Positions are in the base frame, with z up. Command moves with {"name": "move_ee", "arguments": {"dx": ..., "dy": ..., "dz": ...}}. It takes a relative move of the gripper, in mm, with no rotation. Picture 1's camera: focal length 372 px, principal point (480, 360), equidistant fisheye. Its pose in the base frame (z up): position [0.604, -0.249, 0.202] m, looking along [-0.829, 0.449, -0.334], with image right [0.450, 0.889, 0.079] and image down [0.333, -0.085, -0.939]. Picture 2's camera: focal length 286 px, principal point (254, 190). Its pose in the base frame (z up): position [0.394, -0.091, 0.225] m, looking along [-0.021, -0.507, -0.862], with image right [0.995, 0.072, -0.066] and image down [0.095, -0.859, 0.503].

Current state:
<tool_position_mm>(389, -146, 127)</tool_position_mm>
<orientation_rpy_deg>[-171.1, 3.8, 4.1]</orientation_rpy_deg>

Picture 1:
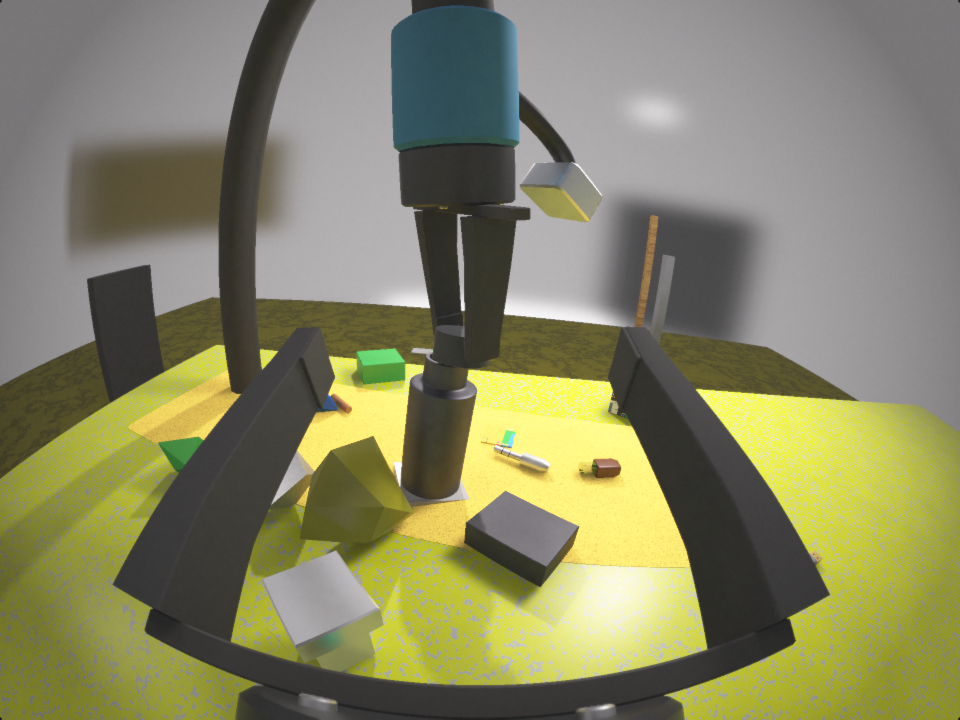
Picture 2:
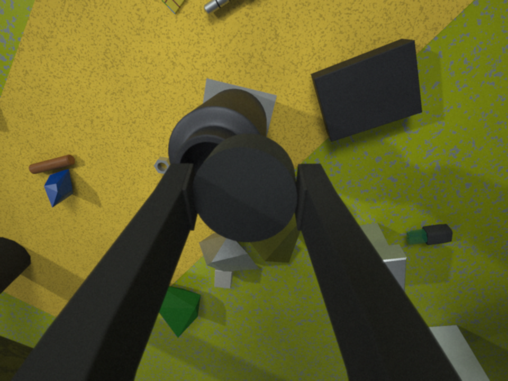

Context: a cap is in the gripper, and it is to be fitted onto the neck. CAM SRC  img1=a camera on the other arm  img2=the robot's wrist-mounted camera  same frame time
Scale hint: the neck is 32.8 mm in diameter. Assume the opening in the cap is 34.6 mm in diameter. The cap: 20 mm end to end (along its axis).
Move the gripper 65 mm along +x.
{"name": "move_ee", "arguments": {"dx": 65, "dy": 0, "dz": 0}}

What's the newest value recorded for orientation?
[-171.1, 3.8, 4.1]
